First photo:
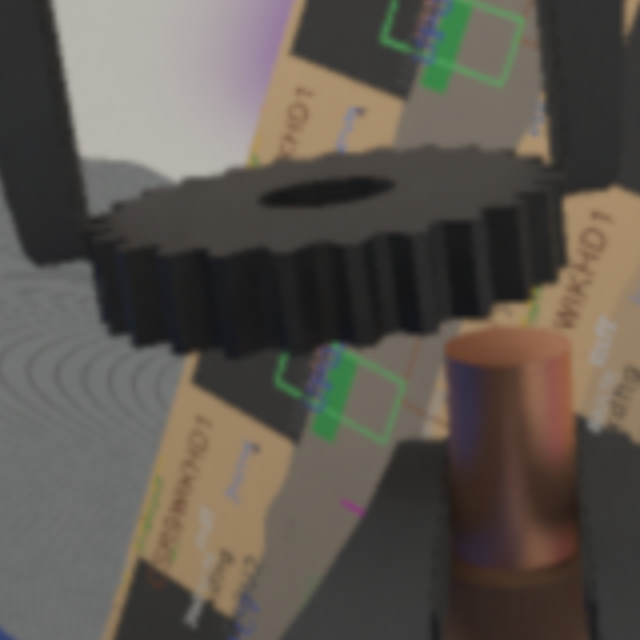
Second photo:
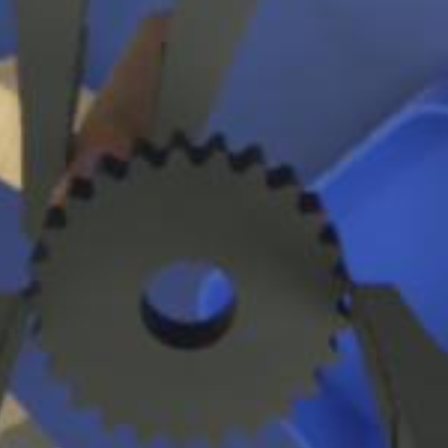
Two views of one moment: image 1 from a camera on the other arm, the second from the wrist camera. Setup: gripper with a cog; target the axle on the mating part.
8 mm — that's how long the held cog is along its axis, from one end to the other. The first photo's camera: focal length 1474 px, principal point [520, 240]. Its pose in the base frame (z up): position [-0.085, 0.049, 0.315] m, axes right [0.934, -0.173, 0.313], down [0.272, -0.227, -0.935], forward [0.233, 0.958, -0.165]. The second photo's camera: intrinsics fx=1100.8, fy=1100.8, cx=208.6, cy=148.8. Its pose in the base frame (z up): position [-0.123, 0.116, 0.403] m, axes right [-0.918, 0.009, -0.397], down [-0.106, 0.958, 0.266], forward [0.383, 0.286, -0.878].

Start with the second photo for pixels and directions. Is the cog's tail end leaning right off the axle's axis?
yes

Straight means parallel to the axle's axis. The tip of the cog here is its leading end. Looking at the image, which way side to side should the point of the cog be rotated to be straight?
Right

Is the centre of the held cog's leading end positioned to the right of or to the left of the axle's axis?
right

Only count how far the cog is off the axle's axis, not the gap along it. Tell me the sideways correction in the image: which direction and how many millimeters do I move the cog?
Left, 14.6 mm

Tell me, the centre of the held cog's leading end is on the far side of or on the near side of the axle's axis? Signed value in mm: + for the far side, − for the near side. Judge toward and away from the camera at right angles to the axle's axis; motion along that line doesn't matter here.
2.5

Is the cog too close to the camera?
No.
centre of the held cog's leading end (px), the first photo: [338, 282]
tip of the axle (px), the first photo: [507, 345]
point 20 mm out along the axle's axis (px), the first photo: [496, 107]
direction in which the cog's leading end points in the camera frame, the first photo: [0.10, 0.97, 0.24]
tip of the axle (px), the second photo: [88, 217]
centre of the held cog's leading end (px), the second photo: [188, 279]
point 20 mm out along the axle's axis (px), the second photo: [61, 279]
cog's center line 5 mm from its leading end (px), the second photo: [188, 296]
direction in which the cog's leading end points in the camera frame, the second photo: [-0.01, -0.29, 0.96]
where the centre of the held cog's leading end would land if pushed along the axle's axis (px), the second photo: [190, 265]
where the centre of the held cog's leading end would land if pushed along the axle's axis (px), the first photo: [342, 337]

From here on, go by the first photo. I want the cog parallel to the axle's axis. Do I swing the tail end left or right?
right
